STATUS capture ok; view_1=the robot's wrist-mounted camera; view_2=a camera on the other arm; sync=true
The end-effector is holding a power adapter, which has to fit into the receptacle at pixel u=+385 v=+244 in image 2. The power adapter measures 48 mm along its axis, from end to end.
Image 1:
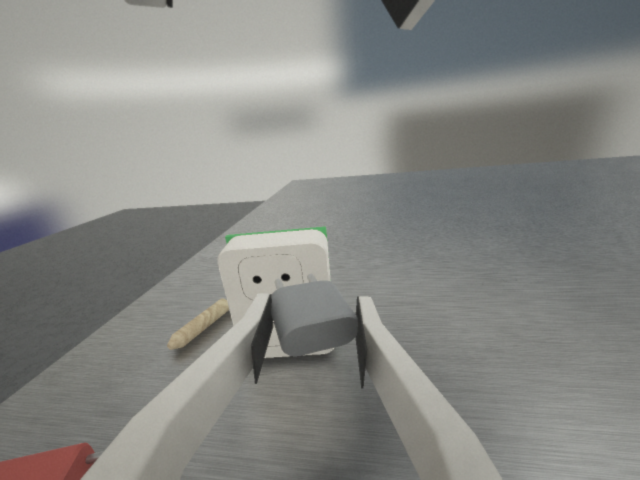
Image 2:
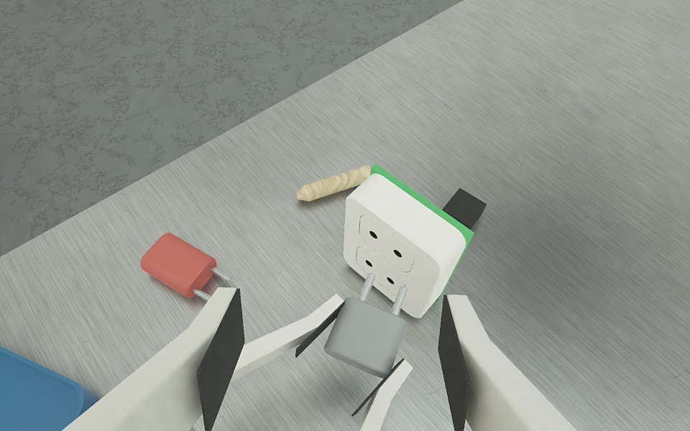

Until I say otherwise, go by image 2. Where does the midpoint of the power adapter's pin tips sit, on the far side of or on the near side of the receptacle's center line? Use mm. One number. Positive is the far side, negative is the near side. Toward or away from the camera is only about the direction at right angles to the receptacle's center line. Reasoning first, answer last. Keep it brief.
Image 2: tip at [388, 281], receptacle at [385, 244]
Image 1: tip at [294, 278], receptacle at [271, 278]
Let g be the gap along the axis, d the offset away from image 2's camera, and s the offset to the right in image 2
s ≈ 15.8 mm
In image 2 it looks 13.6 mm out along the axis: 0.9 g + 0.43 d - 0.01 s = 13.6
In image 1 it looks -3.8 mm out along the axis: 0.51 g + 0.84 d - 0.18 s = -3.8
Solving: g = 22.3 mm, d = -14.7 mm
=> -14.7
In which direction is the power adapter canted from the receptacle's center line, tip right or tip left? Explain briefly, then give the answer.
Tip at [388, 281]
30 mm back along its center line: [368, 331]
If it were straight, that would be at [352, 319]
The difference has a component of 19.5 px right
At about 1.92 px/mm, that's 19.5 / 1.92 = 10.2 mm
Its back end leans asin(10.2 / 30) = 20° that way, so its tip points left
=> Left
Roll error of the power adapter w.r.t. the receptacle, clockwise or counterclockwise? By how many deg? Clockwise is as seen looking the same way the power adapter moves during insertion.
Clockwise, 6°
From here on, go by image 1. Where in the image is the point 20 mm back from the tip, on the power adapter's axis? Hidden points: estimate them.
[304, 298]
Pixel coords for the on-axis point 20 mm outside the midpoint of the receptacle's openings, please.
[265, 294]
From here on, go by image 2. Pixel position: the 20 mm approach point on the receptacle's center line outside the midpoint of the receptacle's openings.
[363, 266]
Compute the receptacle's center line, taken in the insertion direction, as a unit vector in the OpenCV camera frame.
[0.66, -0.62, 0.41]
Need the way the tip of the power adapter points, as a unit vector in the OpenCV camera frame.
[0.38, -0.82, 0.42]
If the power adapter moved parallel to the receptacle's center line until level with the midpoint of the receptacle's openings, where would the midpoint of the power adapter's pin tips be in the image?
[412, 254]
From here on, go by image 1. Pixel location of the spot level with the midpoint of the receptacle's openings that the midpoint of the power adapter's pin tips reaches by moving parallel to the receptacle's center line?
[297, 262]
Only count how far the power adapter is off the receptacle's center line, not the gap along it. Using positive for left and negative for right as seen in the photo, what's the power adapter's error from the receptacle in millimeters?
-13.6 mm
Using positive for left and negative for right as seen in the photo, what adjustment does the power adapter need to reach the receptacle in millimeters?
+13.6 mm
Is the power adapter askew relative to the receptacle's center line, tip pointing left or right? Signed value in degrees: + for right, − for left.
-20
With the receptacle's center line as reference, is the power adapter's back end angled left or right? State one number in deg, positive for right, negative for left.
20
